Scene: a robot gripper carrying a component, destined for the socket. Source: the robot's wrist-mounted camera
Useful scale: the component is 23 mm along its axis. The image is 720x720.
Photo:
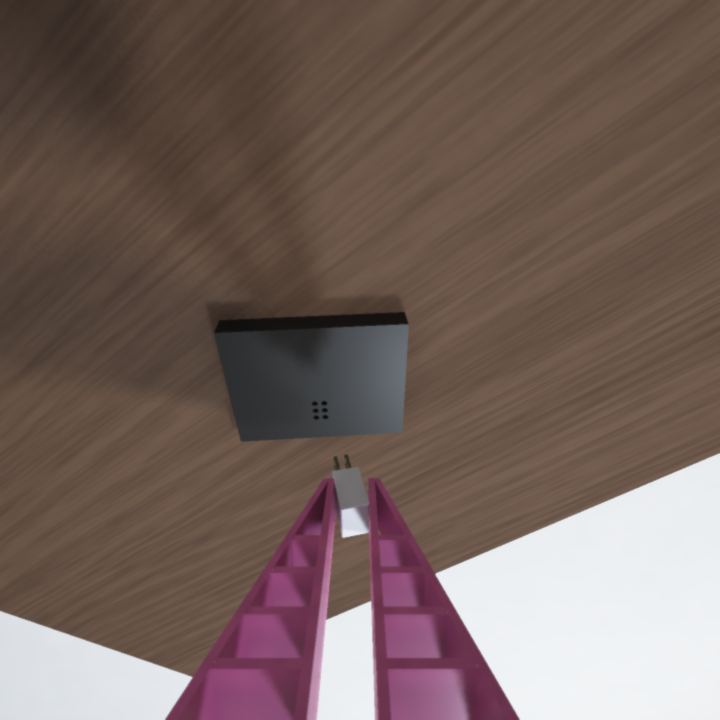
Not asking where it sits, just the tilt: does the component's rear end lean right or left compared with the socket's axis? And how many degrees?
Right, 9°
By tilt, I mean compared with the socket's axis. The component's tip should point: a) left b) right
b
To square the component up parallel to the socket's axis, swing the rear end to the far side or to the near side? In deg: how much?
Far side, 6°
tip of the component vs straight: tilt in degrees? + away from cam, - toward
+6°
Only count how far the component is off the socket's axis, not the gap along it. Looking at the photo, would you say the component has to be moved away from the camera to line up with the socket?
Yes
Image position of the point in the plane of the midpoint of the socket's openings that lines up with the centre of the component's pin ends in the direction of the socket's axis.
(339, 406)
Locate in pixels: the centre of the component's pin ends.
(341, 465)
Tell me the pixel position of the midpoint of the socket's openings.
(320, 410)
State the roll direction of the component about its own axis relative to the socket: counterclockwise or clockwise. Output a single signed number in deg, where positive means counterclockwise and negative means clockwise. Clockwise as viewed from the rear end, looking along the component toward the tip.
-1
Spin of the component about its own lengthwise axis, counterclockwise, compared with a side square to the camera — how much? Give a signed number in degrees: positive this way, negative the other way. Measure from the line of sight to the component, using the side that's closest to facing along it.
-9
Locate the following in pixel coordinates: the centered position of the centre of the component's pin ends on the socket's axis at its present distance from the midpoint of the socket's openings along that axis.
(318, 470)
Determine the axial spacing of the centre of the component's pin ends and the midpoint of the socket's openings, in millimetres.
29.0 mm
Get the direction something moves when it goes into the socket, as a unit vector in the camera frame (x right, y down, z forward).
[-0.06, -0.57, 0.82]
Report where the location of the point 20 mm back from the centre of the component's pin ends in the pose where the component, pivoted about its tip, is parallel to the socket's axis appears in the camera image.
(343, 520)
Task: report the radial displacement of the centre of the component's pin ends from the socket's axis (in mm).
7.6 mm
